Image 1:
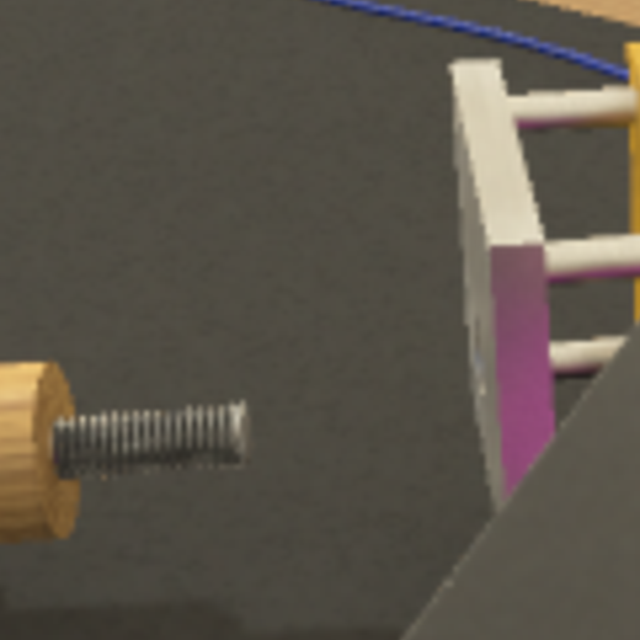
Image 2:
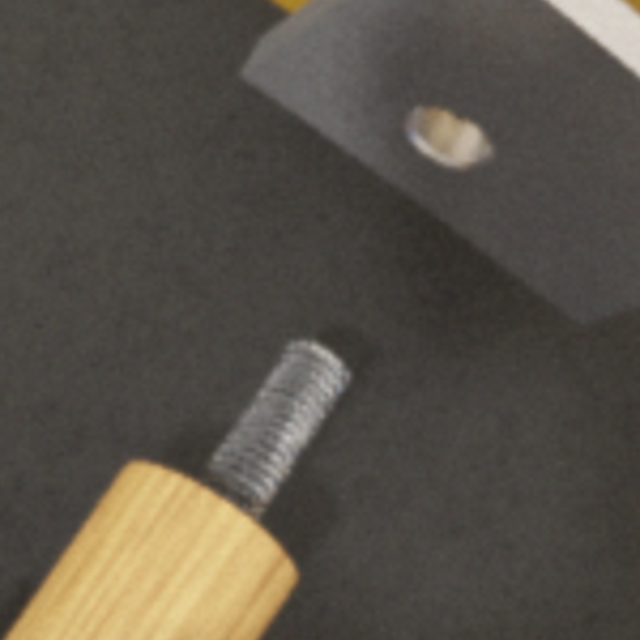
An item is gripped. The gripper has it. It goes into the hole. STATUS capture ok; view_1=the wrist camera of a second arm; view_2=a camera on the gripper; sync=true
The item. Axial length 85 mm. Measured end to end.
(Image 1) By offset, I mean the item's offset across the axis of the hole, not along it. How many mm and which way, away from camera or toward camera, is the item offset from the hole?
3.0 mm away from the camera.
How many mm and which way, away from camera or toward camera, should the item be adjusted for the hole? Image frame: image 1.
3.0 mm toward the camera.
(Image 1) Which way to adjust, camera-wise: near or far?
Near.
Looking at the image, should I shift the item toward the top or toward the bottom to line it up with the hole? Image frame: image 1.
Shift it toward the top of the image.
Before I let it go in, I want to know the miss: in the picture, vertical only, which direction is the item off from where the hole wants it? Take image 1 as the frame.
Down
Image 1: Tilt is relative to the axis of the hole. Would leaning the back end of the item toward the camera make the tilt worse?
No
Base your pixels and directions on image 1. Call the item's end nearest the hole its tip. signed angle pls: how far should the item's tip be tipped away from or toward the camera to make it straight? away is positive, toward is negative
+7°
